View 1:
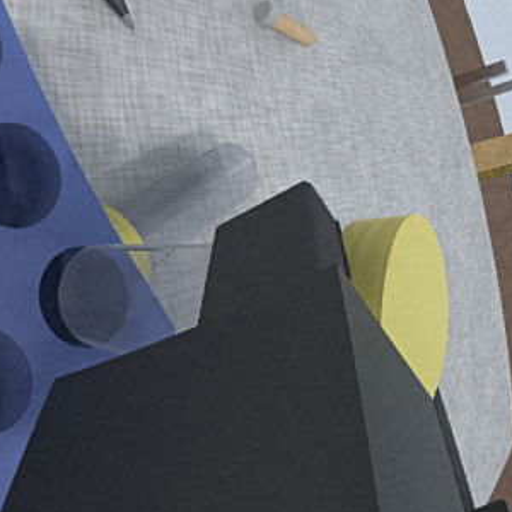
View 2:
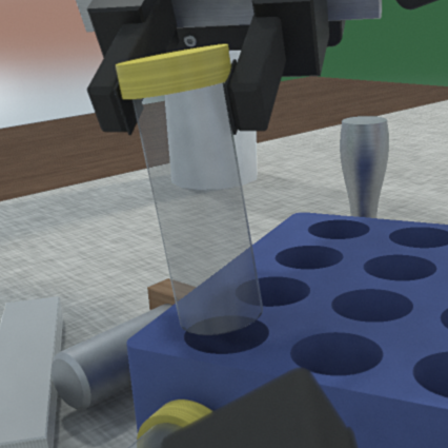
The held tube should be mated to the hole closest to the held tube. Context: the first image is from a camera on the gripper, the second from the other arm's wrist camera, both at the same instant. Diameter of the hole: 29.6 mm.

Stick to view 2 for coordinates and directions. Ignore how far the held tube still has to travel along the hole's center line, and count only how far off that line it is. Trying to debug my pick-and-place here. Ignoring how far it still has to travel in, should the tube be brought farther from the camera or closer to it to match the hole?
Farther
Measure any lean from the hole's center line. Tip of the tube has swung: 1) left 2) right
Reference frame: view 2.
2
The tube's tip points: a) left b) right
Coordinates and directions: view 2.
b
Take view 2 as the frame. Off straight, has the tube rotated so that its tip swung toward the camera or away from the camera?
Toward the camera
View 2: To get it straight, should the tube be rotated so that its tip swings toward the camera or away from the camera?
Away from the camera
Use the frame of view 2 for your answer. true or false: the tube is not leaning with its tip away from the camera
true
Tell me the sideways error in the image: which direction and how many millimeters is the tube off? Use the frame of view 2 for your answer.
Left, 1.2 mm
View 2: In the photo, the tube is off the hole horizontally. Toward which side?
The left side
